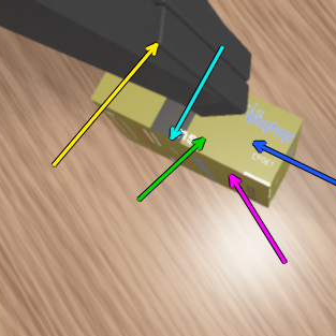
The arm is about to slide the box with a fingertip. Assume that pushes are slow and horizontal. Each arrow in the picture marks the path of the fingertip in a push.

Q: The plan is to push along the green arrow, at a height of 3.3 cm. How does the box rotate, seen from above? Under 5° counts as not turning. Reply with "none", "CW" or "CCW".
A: none
